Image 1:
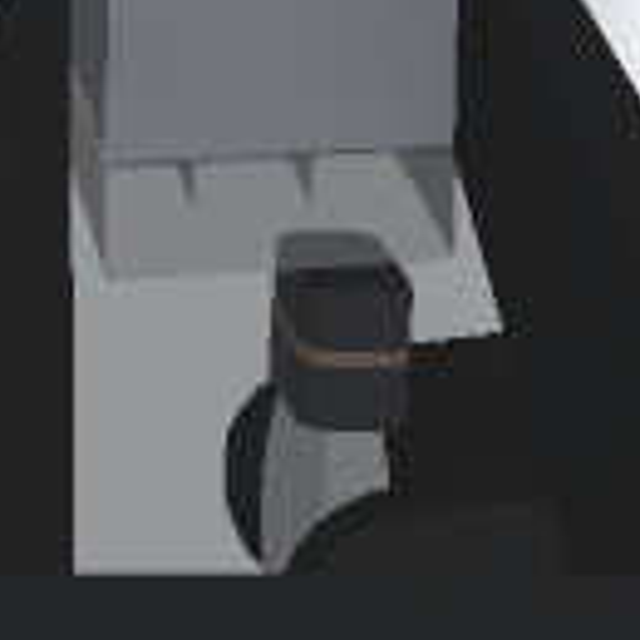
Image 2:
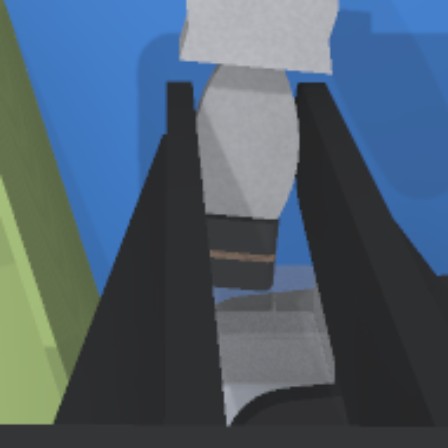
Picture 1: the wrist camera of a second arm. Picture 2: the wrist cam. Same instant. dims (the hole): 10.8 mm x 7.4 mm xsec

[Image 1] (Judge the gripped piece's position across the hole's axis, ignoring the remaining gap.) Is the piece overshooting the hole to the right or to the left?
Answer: right

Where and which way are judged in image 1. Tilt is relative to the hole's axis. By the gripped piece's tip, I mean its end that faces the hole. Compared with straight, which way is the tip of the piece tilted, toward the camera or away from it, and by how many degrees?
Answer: Away from the camera, 6°

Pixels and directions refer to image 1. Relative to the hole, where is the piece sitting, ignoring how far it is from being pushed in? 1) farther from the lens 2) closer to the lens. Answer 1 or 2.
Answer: 1

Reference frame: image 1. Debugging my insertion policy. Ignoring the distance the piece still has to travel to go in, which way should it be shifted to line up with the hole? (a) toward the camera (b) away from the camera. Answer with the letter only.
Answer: a

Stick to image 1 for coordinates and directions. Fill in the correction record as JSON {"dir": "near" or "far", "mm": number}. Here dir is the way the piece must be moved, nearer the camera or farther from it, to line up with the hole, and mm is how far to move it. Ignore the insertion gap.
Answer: {"dir": "near", "mm": 2.5}

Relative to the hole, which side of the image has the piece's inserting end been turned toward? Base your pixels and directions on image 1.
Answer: Right
